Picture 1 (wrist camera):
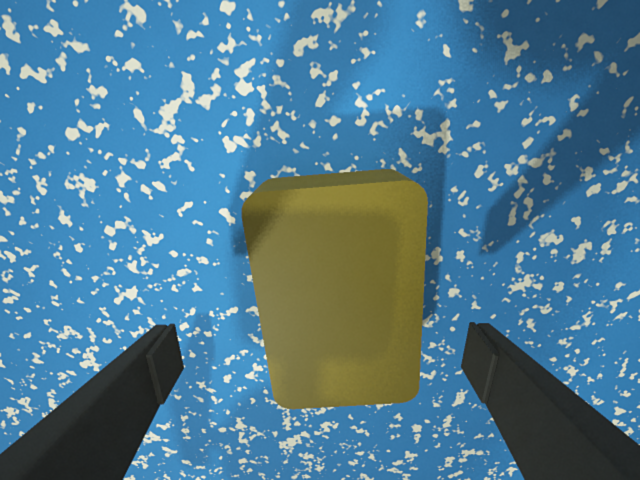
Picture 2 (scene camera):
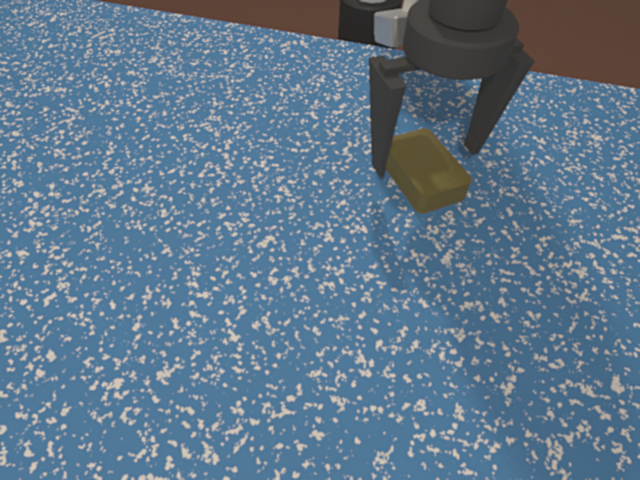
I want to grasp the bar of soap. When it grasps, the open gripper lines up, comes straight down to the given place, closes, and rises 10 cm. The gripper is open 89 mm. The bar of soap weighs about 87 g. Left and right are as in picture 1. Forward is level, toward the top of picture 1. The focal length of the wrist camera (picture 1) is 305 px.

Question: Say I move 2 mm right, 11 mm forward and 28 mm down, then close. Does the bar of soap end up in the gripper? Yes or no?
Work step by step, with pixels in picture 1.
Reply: Open fingertips: (211, 272) and (441, 271)
Their height above the table: 4 mm
Way in: clear.
The fingers overlap it by 21 mm from their tips.
Width at the pads: 54 mm
Once gripped, the pads press on it head-on.
Weight: about 87 g
Center of mass: (338, 293), 4 mm horizontally from the middle of where it's gripped
The pads can hold that.
Answer: Yes

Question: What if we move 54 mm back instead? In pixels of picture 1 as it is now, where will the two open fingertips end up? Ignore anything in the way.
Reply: (203, 462) and (440, 461)

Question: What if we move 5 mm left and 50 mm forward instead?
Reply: (128, 187) and (476, 184)
